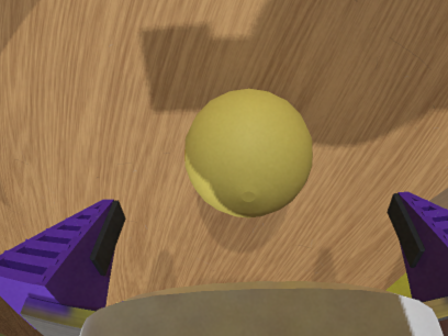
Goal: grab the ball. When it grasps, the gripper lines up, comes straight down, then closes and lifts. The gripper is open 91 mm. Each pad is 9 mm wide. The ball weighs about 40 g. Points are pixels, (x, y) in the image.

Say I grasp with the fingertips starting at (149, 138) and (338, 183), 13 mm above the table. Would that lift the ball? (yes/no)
yes
